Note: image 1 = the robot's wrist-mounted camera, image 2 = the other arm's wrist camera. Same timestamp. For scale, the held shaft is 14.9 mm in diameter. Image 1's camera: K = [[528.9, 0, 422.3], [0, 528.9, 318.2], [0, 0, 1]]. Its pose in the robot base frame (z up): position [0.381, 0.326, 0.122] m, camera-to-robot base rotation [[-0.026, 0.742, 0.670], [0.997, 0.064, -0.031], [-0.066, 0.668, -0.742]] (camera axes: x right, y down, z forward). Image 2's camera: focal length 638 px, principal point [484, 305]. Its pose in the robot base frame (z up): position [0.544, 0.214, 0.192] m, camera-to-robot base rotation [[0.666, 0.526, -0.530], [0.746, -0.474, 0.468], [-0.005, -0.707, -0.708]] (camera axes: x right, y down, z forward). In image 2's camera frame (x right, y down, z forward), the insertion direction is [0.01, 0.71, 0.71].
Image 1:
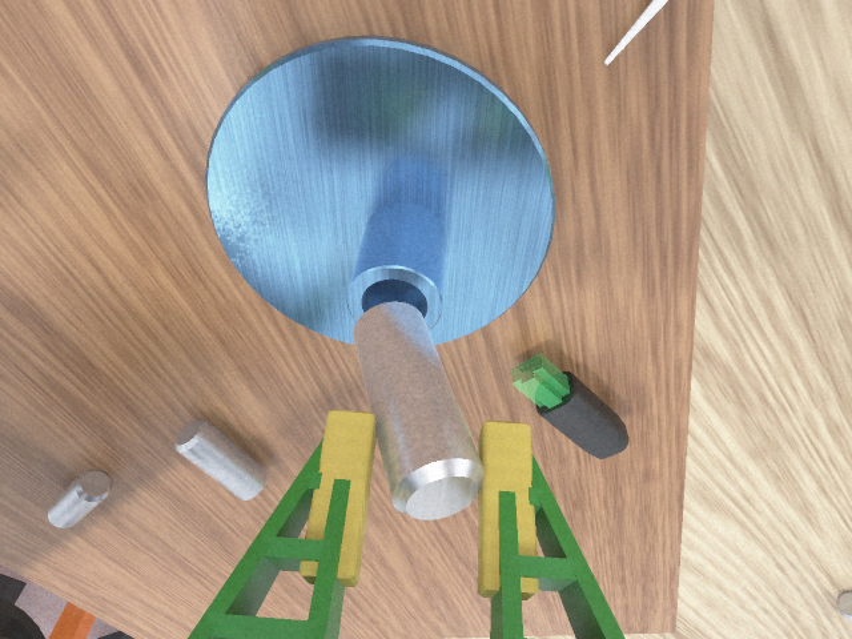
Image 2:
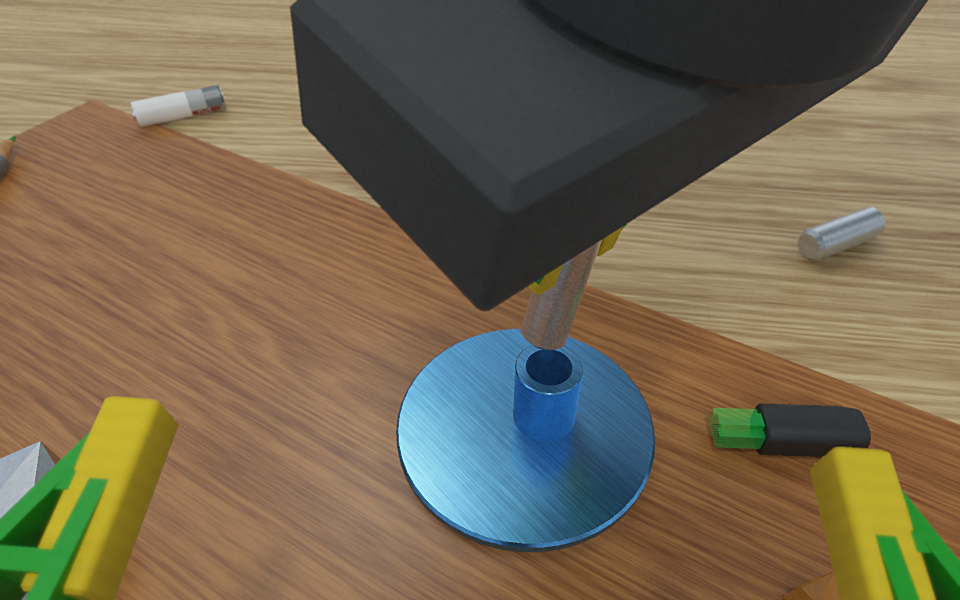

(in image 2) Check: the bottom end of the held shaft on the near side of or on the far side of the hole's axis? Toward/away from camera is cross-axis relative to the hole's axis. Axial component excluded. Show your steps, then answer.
Image 2: tip at [542, 339], hole at [549, 366]
Image 1: tip at [387, 325], hole at [394, 305]
Let g be the gap along the axis, d the offset away from image 2's camera, and s the offset to the right in image 2
s ≈ -3.0 mm
In image 2 it looks 8.3 mm out along the axis: 0.64 g + 0.77 d + 0.01 s = 8.3
In image 1 it looks 4.2 mm out along the axis: 0.66 g - 0.56 d + 0.51 s = 4.2
Solving: g = 10.5 mm, d = 2.1 mm
Final answer: far side
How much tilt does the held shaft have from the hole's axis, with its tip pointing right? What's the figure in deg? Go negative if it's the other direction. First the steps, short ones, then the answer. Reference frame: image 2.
Tip at [542, 339]
20 mm back along its center line: [559, 285]
If it were straight, that would be at [546, 293]
The difference has a component of 12.5 px right
At about 3.41 px/mm, that's 12.5 / 3.41 = 3.7 mm
Its tail end leans asin(3.7 / 20) = 11° that way, so its tip points left
Final answer: -11
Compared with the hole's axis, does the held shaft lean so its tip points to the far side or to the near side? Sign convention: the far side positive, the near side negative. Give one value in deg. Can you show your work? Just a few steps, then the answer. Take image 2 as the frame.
Tip at [542, 339]
20 mm back along its center line: [559, 285]
If it were straight, that would be at [546, 293]
The difference has a component of 12.0 px to the far side
At about 2.33 px/mm, that's 12.0 / 2.33 = 5.2 mm
Its tail end leans asin(5.2 / 20) = 15° that way, so its tip points to the near side
Final answer: -15
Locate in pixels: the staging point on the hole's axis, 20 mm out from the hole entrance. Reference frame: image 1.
[383, 371]
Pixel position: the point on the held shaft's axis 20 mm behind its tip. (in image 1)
[410, 396]
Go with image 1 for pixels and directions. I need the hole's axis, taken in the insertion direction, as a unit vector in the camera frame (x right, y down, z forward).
[0.07, -0.67, 0.74]
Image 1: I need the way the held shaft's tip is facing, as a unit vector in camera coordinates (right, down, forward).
[-0.25, -0.63, 0.73]
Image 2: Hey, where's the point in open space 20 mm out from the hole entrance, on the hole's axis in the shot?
[553, 324]
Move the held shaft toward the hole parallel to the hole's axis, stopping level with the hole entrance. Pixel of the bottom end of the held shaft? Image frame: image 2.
[540, 360]
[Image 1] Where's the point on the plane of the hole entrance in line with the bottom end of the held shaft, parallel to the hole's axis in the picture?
[393, 293]
